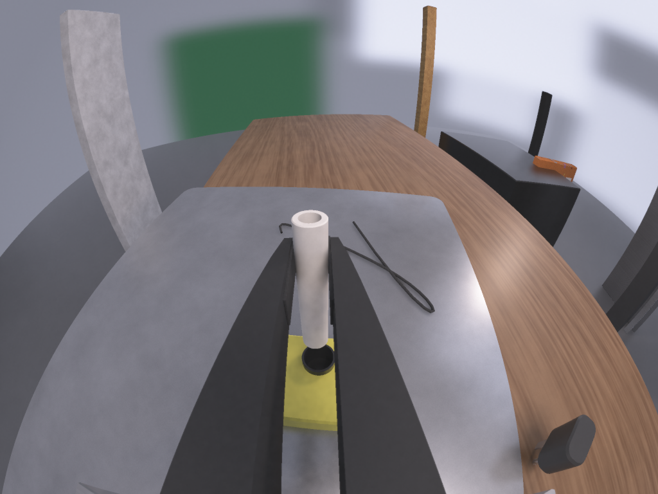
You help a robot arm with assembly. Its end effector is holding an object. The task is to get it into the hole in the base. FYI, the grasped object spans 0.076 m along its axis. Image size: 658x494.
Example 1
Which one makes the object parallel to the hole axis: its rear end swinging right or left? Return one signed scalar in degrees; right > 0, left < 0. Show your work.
Tip at (315, 338)
50 mm back along its center line: (311, 270)
If it were straight, that would be at (310, 278)
The difference has a component of 2.0 px right
At about 2.31 px/mm, that's 2.0 / 2.31 = 0.9 mm
Its rear end leans asin(0.9 / 50) = 1° that way, so its tip points left
So: -1

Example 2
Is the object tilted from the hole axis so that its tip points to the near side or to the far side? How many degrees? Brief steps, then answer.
Tip at (315, 338)
50 mm back along its center line: (311, 270)
If it were straight, that would be at (310, 278)
The difference has a component of 8.1 px to the far side
At about 1.65 px/mm, that's 8.1 / 1.65 = 4.9 mm
Its rear end leans asin(4.9 / 50) = 6° that way, so its tip points to the near side
So: 6° to the near side

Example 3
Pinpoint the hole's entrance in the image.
(318, 356)

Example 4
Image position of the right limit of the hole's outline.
(333, 355)

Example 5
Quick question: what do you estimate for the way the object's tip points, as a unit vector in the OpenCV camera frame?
[0.00, 0.83, 0.56]

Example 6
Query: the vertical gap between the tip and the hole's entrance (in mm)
19.1

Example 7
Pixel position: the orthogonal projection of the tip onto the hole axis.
(317, 342)

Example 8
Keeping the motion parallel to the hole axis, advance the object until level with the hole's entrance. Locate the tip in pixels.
(316, 353)
